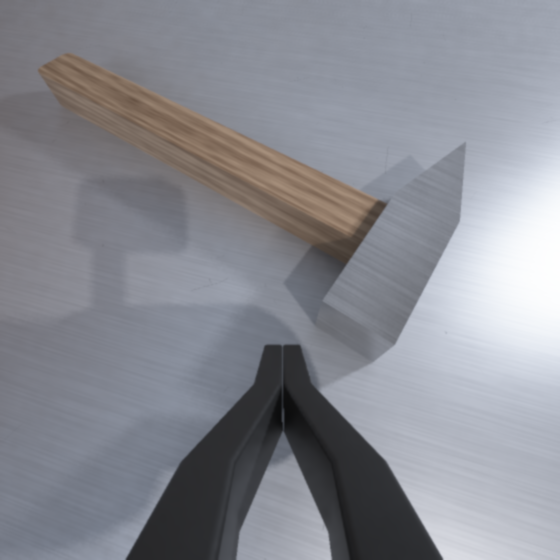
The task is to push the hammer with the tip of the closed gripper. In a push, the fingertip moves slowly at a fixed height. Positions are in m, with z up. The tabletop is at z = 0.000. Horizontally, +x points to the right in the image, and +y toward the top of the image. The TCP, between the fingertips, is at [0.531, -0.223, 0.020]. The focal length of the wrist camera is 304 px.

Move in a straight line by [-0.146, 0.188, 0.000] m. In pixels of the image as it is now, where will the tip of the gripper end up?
[63, 79]

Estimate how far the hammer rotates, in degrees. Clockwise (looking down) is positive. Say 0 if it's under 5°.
0
